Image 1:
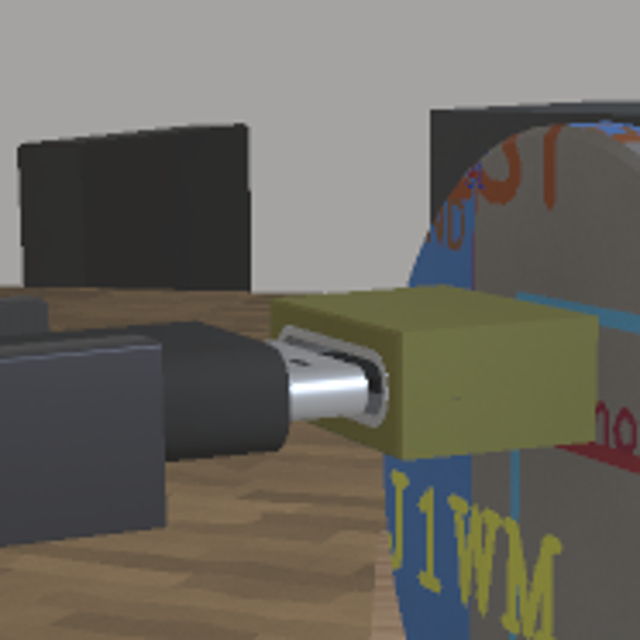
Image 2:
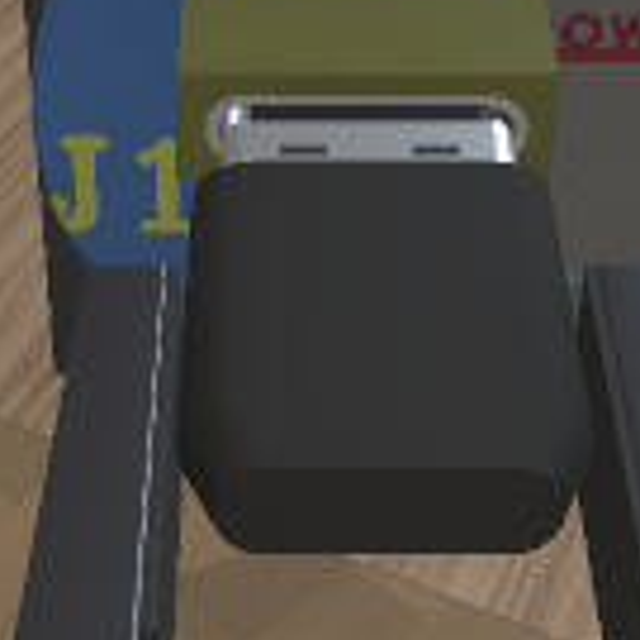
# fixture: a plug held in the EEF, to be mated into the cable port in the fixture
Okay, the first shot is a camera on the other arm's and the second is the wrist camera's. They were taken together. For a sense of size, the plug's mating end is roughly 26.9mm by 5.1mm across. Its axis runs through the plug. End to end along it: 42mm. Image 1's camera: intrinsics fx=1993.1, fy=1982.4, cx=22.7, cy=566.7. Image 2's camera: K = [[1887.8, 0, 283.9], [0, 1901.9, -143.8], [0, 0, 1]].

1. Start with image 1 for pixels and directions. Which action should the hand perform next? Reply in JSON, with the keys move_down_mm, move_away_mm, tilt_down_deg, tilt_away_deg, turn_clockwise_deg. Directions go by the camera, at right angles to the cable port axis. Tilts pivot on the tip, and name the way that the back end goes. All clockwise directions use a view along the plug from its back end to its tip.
{"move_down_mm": -0.1, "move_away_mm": 0.0, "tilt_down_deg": 0, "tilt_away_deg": 0, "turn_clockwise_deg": 0}
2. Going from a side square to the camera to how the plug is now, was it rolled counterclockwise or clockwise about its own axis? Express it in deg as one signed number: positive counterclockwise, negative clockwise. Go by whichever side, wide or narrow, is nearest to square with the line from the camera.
-10
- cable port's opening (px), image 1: (329, 374)
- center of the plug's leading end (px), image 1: (316, 375)
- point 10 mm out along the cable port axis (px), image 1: (242, 381)
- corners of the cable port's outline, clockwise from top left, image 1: (281, 332), (382, 363), (382, 419), (282, 383)
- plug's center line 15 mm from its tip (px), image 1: (186, 387)
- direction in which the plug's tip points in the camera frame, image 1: [0.96, -0.11, 0.24]
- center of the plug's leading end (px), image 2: (367, 141)
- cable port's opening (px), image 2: (366, 130)
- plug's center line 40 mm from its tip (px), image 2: (387, 487)
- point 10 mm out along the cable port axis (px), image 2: (370, 202)
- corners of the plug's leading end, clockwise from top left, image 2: (222, 119), (512, 119), (509, 163), (223, 163)
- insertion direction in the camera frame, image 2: [0.01, -0.50, 0.86]
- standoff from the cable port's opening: 1 mm
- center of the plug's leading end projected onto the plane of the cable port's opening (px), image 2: (366, 131)
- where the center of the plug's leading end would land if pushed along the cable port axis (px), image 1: (329, 374)
